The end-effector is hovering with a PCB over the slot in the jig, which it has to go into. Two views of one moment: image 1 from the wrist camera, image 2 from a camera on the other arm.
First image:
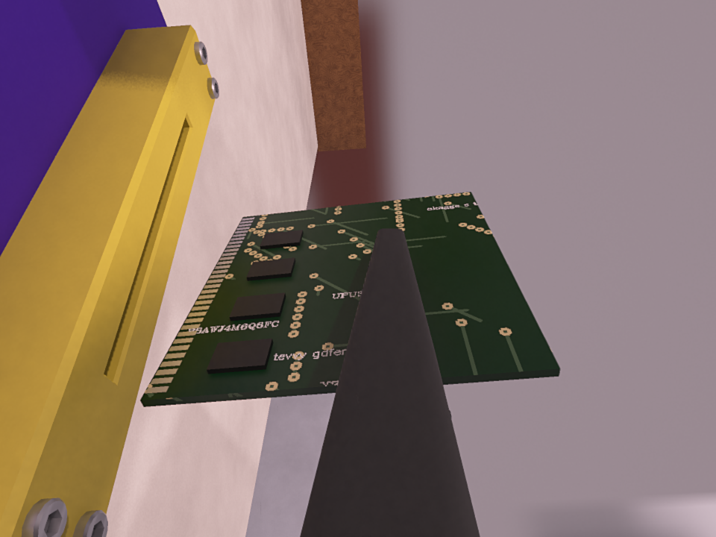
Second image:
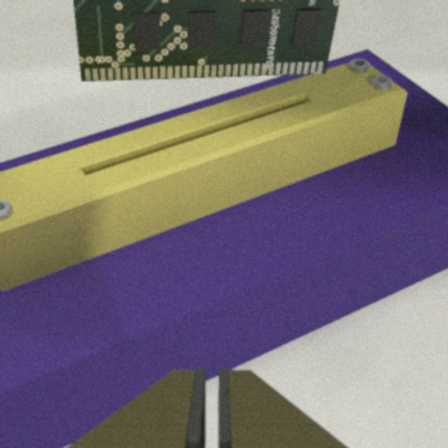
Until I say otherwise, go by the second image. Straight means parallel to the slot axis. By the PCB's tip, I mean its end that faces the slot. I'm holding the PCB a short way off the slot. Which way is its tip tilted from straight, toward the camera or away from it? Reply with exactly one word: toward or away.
away
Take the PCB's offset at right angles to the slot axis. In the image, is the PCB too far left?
No
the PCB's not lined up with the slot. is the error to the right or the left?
to the right
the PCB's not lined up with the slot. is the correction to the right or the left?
to the left
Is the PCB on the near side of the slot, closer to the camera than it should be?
No
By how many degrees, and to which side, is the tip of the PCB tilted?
2° to the left
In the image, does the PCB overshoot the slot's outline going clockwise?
Yes.
